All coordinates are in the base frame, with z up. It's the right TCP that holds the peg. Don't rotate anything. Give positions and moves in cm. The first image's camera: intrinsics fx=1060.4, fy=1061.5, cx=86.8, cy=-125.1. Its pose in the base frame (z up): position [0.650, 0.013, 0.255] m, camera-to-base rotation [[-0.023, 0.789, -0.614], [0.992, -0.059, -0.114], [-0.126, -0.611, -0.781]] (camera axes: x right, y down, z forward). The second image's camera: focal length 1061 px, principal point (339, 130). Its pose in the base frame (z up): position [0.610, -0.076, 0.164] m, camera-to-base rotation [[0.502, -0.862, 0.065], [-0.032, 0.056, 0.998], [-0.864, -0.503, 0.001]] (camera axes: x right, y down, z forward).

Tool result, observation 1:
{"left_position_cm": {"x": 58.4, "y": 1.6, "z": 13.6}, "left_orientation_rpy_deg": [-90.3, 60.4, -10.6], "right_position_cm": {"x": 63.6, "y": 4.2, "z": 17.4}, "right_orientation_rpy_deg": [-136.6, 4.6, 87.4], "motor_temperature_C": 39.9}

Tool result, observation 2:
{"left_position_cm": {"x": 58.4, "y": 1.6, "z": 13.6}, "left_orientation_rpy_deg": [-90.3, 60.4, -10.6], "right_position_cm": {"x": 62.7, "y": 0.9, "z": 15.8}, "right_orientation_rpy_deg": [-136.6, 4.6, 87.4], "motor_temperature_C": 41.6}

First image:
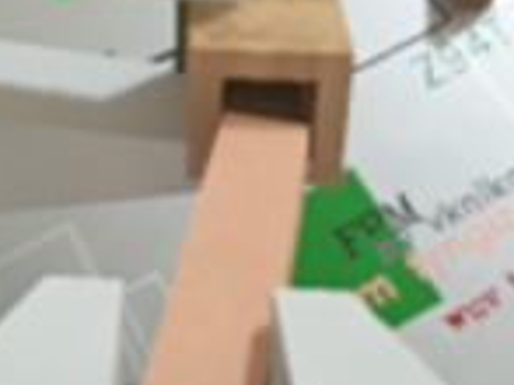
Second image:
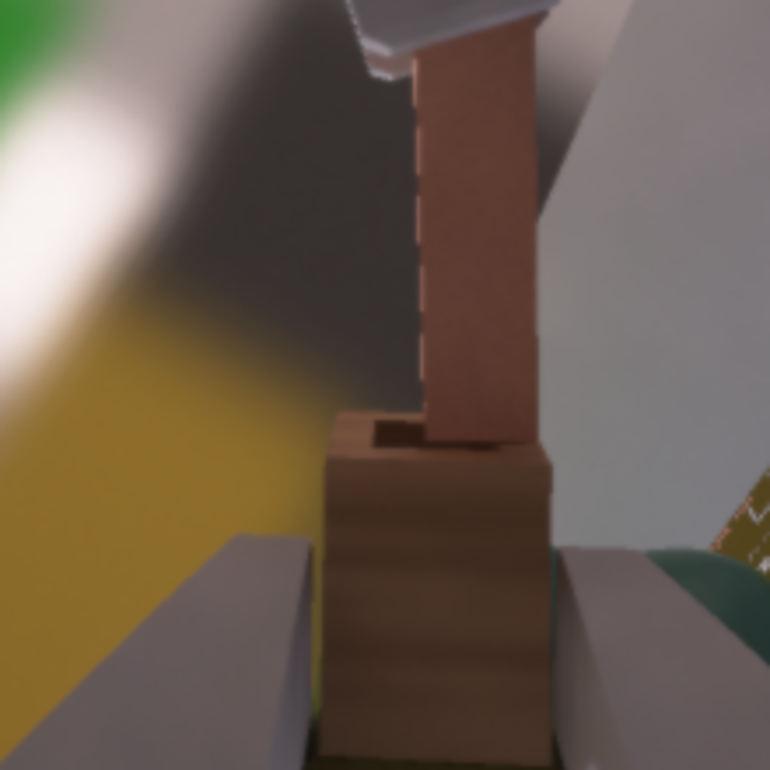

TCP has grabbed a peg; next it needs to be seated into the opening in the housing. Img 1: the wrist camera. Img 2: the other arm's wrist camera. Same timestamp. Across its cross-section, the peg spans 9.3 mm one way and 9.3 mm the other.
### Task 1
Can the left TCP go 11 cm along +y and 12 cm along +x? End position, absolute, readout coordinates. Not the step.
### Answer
{"x": 70.4, "y": 12.6, "z": 13.6}
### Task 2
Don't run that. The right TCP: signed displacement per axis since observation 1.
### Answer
{"x": -0.9, "y": -3.3, "z": -1.6}
